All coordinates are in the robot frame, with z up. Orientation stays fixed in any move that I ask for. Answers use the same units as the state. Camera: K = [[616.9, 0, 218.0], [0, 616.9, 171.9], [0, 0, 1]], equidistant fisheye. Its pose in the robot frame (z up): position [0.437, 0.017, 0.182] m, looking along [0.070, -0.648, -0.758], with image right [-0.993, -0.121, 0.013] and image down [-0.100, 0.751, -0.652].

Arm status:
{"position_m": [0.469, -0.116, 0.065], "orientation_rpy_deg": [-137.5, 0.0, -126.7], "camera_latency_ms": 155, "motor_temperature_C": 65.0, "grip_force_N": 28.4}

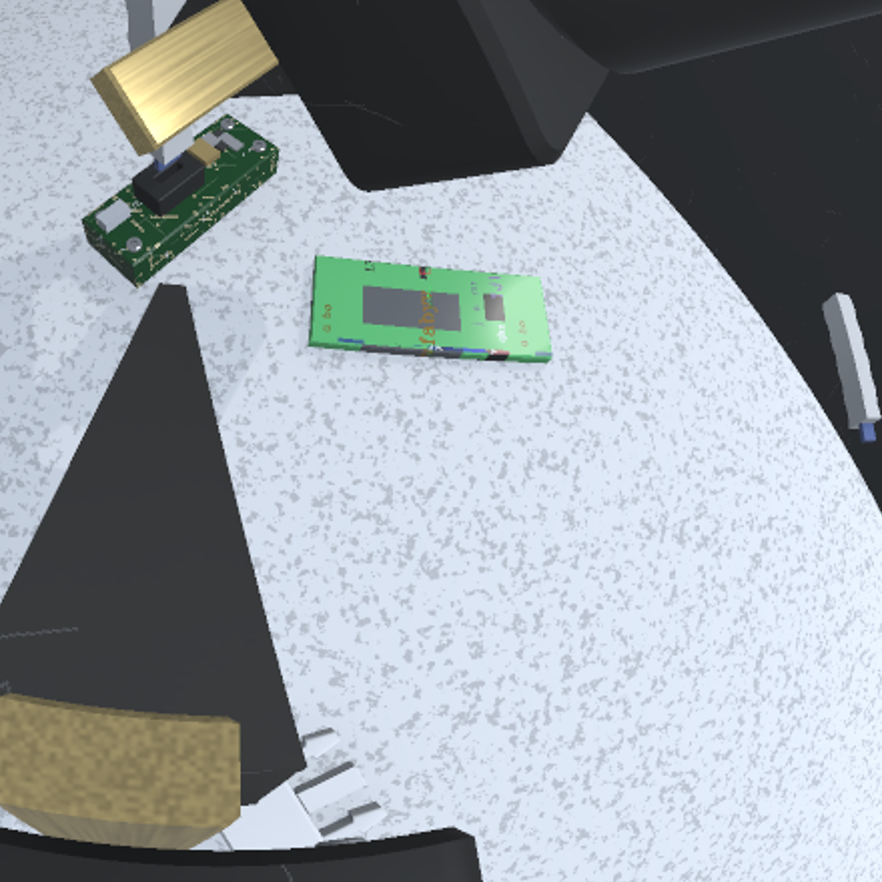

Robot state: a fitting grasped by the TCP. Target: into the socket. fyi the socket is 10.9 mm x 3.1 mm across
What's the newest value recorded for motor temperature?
65.0 C
